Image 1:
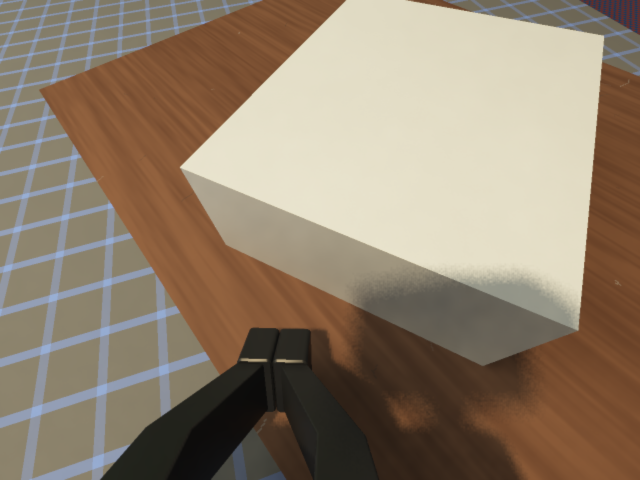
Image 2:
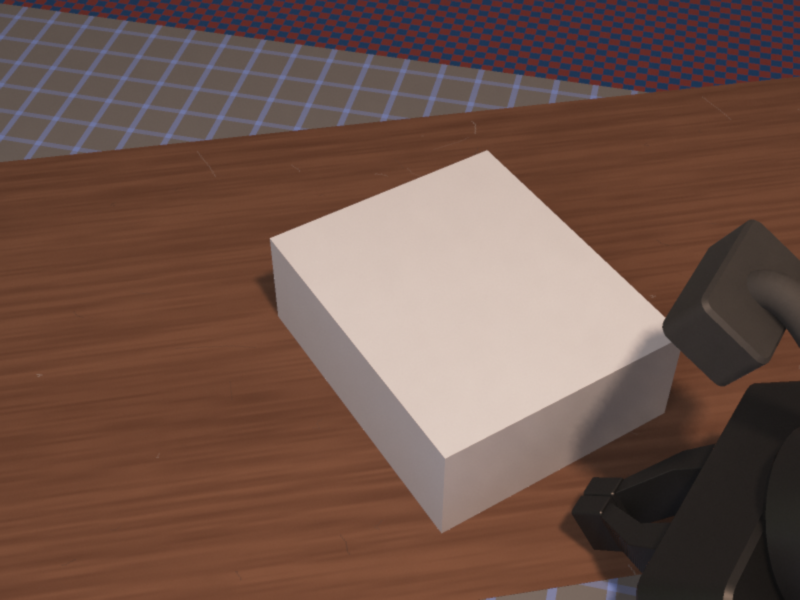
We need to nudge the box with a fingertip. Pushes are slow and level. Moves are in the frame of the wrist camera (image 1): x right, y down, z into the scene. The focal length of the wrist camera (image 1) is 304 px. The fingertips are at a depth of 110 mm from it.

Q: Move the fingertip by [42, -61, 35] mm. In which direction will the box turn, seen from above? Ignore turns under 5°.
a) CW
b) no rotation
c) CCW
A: b

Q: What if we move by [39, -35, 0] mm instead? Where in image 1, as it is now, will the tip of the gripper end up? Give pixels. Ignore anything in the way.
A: [389, 255]

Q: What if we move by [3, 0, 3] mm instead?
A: [291, 349]
